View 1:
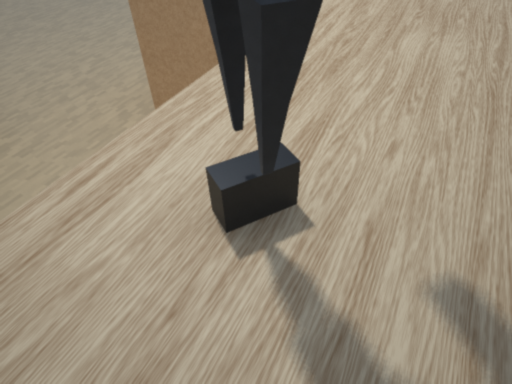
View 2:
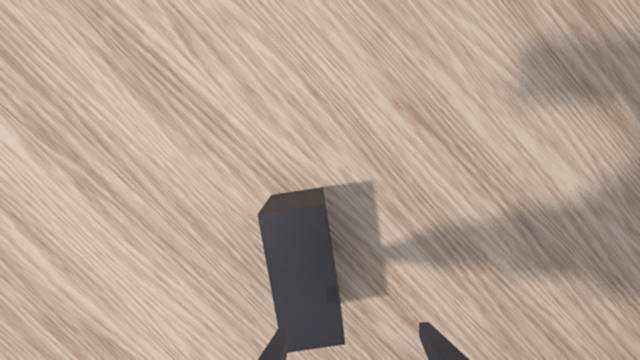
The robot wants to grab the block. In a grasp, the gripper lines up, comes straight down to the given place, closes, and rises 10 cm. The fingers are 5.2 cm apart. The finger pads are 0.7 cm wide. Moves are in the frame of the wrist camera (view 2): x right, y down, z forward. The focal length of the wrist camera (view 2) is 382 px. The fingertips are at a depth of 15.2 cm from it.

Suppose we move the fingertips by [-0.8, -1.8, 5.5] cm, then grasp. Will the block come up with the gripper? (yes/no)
no

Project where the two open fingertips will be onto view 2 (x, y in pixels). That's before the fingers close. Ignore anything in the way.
[281, 260] and [377, 256]

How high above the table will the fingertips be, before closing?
2.3 cm

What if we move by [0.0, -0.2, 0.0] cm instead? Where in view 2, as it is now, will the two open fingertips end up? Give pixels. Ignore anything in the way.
[288, 328] and [418, 323]

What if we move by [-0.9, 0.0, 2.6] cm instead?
[274, 311] and [386, 307]
